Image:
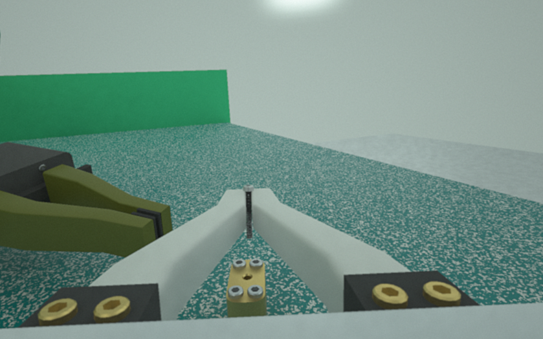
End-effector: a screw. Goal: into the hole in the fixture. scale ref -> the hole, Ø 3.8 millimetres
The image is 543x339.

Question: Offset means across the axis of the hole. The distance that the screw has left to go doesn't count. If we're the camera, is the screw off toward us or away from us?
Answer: toward us
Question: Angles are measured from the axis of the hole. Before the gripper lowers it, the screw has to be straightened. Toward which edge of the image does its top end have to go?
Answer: Left
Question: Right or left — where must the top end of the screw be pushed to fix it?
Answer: It must be pushed to the left.
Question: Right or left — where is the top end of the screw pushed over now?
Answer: It is pushed over to the right.
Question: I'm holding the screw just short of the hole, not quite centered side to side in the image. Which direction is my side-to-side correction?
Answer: Leftward.
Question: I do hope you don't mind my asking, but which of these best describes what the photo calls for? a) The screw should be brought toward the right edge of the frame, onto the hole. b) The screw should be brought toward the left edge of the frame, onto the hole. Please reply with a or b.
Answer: b
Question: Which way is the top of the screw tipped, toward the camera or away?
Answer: away
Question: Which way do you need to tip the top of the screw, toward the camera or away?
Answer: toward
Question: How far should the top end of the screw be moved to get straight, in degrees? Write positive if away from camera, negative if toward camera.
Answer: -6.3°
